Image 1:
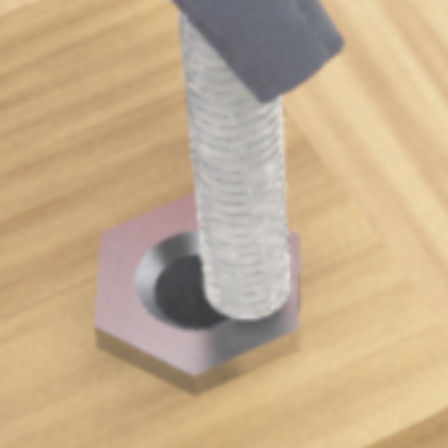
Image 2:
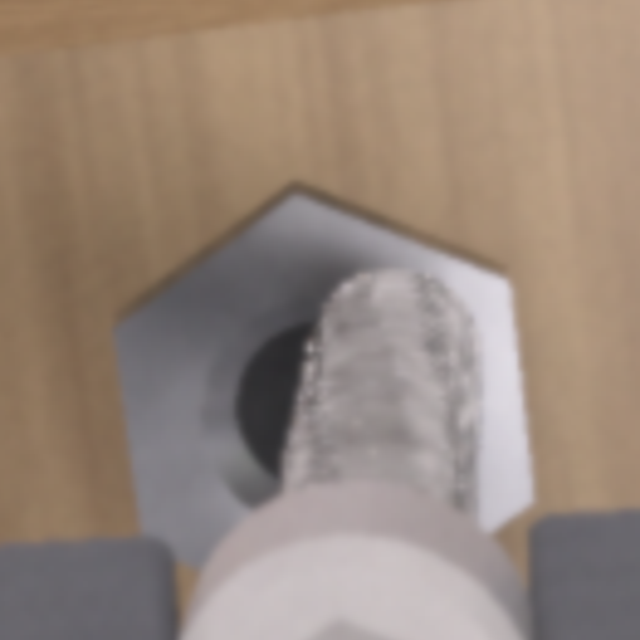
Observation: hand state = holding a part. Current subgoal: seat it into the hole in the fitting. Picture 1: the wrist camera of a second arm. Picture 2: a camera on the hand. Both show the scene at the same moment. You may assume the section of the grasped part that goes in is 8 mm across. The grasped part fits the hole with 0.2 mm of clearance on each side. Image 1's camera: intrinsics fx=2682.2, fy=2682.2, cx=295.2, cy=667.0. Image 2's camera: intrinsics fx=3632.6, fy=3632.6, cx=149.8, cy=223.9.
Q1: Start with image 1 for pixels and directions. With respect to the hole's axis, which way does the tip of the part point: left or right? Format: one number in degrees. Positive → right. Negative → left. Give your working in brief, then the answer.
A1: Tip at x=248, y=287
20 mm back along its center line: x=236, y=131
If it were straight, that would be at x=245, y=140
The difference has a component of 8.8 px left
At about 11.96 px/mm, that's 8.8 / 11.96 = 0.7 mm
Its rear end leans asin(0.7 / 20) = 2° that way, so its tip points right
Final answer: 2
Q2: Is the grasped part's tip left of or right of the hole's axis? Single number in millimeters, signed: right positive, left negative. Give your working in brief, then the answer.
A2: Tip at x=248, y=287, hole at x=198, y=280
Gap along the axis ≈ 1.2 mm
Pushed straight in, it lands at x=248, y=295
Its miss has a component of 49.1 px right
Scale that way ≈ 11.05 px/mm
Offset = 49.1 / 11.05 = 4.4 mm
Final answer: 4.4
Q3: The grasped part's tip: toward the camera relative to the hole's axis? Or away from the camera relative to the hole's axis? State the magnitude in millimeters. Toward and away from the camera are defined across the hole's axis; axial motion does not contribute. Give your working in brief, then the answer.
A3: Image 1: tip at x=248, y=287, hole at x=198, y=280
Image 2: tip at x=396, y=348, hole at x=324, y=415
Let g be the gap along the axis, d the offset away from image 1's camera, and s the offset to the right in image 1
s ≈ 4.4 mm
In image 1 it looks -0.8 mm out along the axis: 0.61 g + 0.79 d - 0.01 s = -0.8
In image 2 it looks 3.4 mm across the axis (right is positive): -0.93 d + 0.37 s = 3.4
Solving: g = 1.2 mm, d = -1.9 mm
Final answer: Toward, 1.9 mm
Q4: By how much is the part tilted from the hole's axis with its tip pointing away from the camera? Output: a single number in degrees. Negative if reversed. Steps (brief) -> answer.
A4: If it were straight, the part would be seen about 37° from end-on
It's seen about 40° from end-on
Its rear end leans 40 - 37 = 3° away from the camera, so its tip points toward the camera
Final answer: -3
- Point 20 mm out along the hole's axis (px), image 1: x=192, y=134
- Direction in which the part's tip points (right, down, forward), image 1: [0.04, 0.53, 0.84]
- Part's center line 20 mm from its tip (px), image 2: x=380, y=481
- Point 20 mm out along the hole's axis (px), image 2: x=329, y=548
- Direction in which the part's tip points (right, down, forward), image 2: [0.10, -0.24, 0.97]
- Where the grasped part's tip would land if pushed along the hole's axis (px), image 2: x=395, y=341
